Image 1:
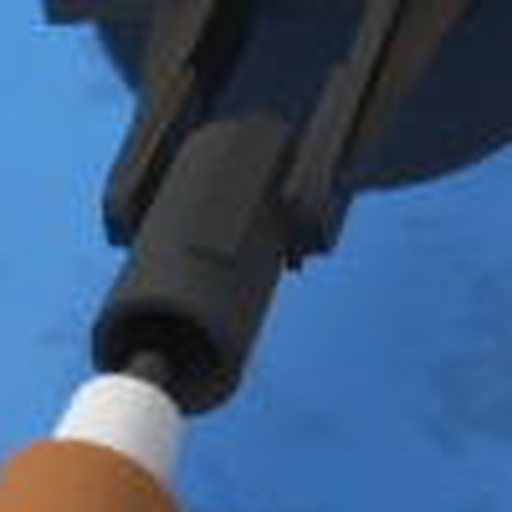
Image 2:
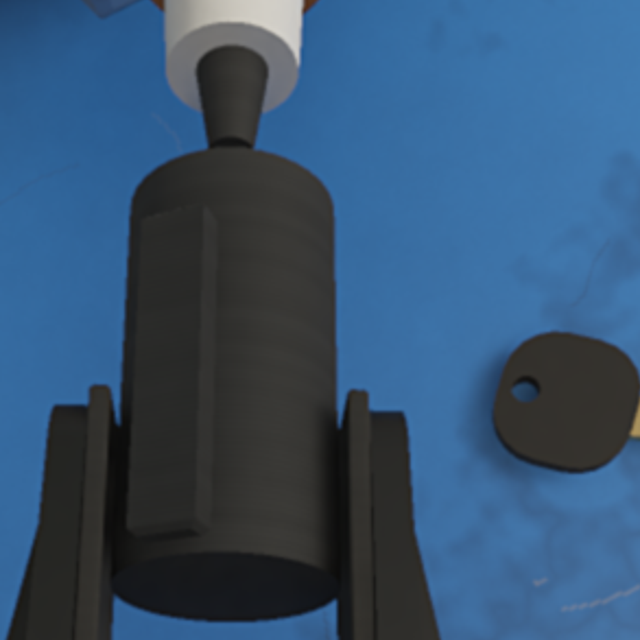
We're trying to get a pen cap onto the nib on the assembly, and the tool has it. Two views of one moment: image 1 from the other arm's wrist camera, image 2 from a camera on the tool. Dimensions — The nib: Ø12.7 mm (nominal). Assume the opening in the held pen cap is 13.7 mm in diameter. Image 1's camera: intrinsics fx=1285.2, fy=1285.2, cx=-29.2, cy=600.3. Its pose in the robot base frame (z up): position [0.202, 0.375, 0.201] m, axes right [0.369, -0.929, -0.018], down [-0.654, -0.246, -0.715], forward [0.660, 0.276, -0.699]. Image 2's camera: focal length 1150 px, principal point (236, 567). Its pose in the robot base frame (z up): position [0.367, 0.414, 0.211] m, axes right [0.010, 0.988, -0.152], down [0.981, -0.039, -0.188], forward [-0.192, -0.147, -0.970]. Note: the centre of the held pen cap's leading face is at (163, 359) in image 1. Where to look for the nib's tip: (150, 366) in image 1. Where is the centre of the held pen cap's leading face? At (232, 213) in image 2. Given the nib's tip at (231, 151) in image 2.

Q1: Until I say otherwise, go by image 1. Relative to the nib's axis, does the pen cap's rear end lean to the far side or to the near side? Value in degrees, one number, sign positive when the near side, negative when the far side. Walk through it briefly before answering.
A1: Leading end at (163, 359)
30 mm back along its center line: (232, 200)
If it were straight, that would be at (232, 200)
The difference has a component of 0.2 px to the near side
At about 7.07 px/mm, that's 0.2 / 7.07 = 0.0 mm
Its rear end leans asin(0.0 / 30) = 0° that way
So: 0
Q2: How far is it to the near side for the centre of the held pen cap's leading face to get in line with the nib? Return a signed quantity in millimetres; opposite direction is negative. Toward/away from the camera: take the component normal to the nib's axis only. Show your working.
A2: Image 1: leading end at (163, 359), nib at (150, 366)
Image 2: leading end at (232, 213), nib at (231, 151)
Let g be the gap along the axis, d the offset away from image 1's camera, and s the offset to the right in image 1
s ≈ 0.9 mm
In image 1 it looks 1.2 mm out along the axis: 0.69 g - 0.72 d = 1.2
In image 2 it looks 4.9 mm out along the axis: 0.78 g + 0.57 d + 0.27 s = 4.9
Solving: g = 4.2 mm, d = 2.4 mm
So: +2.4
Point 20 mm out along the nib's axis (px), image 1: (200, 253)
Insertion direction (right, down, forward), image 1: [-0.36, 0.75, -0.56]
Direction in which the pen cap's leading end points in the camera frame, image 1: [-0.37, 0.75, -0.55]
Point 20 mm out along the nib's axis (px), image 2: (227, 363)
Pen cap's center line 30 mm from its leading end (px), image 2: (226, 545)
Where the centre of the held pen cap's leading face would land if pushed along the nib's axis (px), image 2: (232, 171)
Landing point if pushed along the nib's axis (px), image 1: (152, 385)
